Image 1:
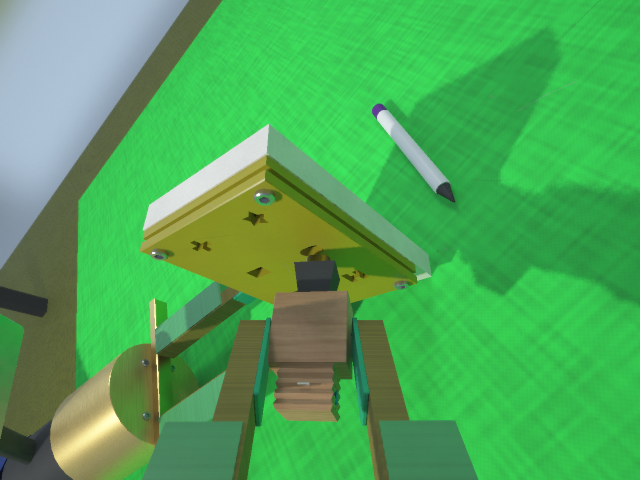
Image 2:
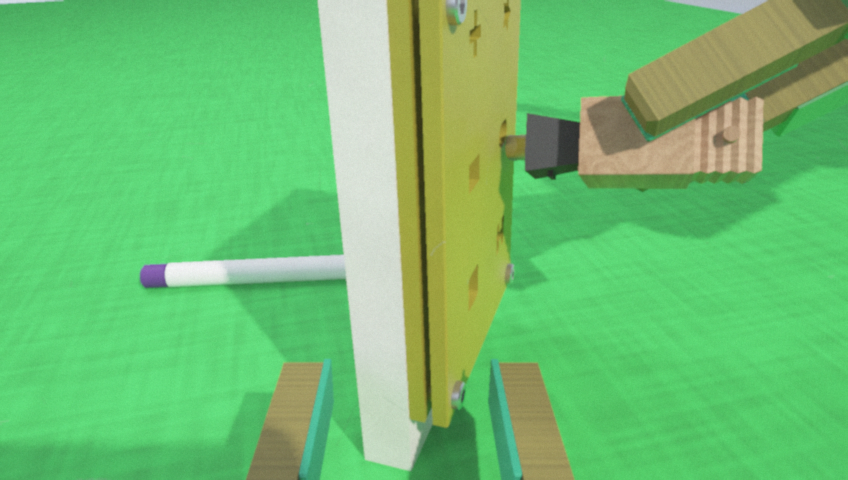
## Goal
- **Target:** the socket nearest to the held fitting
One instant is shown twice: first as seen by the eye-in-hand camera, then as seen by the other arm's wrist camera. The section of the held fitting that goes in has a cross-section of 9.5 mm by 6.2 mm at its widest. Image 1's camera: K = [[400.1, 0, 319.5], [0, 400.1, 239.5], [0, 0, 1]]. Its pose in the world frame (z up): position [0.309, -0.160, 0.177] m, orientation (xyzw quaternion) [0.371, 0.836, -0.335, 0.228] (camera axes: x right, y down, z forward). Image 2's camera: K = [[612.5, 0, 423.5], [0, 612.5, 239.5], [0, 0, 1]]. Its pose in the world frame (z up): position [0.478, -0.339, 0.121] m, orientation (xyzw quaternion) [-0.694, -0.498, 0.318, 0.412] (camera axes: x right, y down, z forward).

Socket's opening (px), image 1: (311, 251)
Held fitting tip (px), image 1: (318, 258)
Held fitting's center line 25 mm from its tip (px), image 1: (314, 317)
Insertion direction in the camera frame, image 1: [-0.01, -0.86, 0.51]
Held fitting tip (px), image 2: (509, 148)
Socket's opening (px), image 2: (503, 133)
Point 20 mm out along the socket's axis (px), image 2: (580, 139)
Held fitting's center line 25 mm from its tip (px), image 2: (607, 146)
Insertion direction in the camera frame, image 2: [-0.95, -0.12, 0.30]
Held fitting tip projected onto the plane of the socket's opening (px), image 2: (502, 147)
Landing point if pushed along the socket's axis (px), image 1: (318, 254)
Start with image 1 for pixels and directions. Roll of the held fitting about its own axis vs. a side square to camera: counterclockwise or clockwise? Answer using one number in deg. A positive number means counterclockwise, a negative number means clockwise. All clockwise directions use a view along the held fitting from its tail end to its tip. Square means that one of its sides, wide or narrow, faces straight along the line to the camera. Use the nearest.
12
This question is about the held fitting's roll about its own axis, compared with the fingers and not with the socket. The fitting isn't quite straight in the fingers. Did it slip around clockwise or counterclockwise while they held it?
It slipped around counterclockwise, 11 degrees.
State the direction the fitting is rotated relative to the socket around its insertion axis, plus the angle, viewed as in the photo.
clockwise, 29°
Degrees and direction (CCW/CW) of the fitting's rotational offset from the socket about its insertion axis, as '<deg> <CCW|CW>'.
29 CW
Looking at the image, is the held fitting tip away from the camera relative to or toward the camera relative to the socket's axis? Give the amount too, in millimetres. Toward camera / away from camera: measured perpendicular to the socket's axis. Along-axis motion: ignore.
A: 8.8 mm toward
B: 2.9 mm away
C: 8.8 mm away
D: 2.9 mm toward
B
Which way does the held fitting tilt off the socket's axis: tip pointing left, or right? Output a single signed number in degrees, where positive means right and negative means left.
4
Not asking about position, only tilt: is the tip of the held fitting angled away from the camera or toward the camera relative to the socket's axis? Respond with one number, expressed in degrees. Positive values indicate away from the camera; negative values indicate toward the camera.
5
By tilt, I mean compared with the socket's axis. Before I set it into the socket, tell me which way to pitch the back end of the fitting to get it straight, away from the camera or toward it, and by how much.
Away from the camera by 5°
